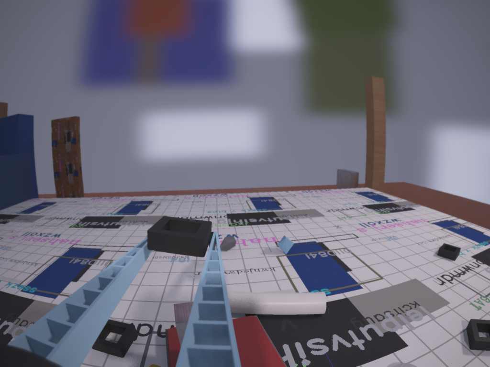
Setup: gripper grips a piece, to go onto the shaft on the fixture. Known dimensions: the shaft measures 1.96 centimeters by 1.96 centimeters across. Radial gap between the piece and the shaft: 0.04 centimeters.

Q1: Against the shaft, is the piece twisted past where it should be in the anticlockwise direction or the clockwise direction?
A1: clockwise
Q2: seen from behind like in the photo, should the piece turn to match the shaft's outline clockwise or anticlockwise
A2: anticlockwise
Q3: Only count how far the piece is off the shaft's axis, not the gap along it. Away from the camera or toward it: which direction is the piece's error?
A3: Away from the camera.
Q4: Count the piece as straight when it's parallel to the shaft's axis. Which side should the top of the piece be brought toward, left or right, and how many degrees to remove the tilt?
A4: Left, 7°
